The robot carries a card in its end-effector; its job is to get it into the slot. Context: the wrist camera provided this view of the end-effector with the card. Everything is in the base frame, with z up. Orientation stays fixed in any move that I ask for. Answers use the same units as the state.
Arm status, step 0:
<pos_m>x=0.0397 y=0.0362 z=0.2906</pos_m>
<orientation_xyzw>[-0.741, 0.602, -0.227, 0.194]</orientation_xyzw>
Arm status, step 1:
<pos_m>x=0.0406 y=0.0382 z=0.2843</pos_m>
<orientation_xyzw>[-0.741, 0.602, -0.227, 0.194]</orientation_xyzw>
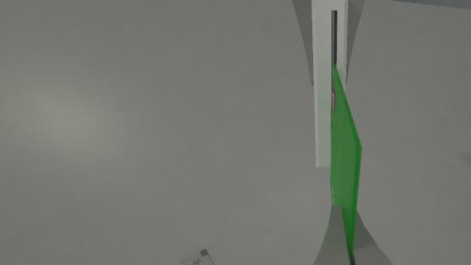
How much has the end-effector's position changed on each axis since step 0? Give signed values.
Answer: x=0.0009 y=0.0020 z=-0.0063
